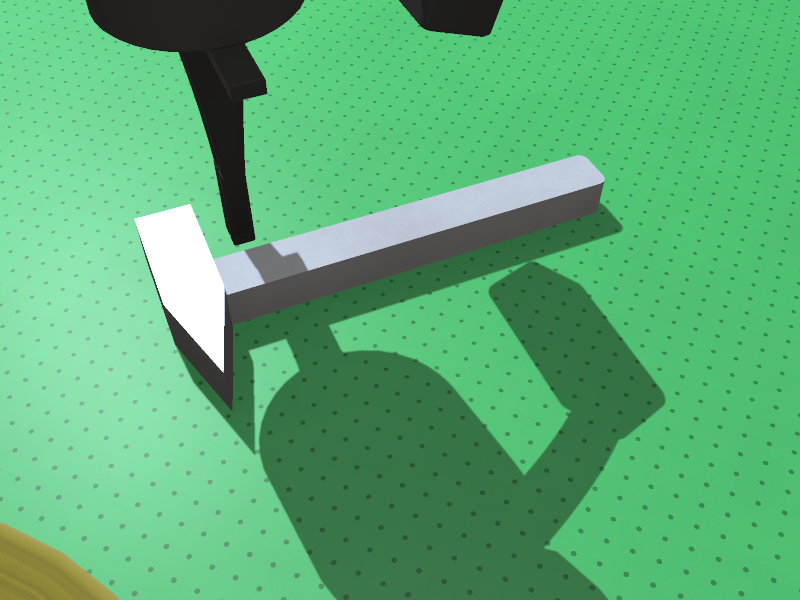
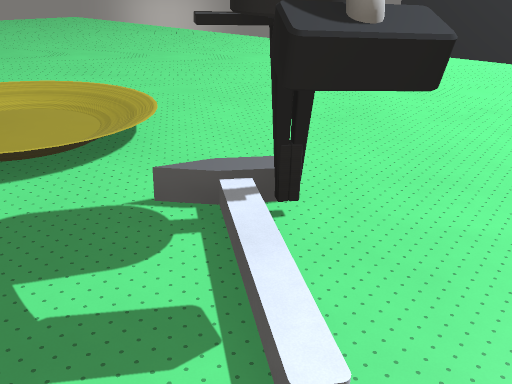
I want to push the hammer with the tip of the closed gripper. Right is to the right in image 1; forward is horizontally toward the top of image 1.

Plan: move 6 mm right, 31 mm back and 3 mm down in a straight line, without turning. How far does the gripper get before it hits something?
About 13 mm
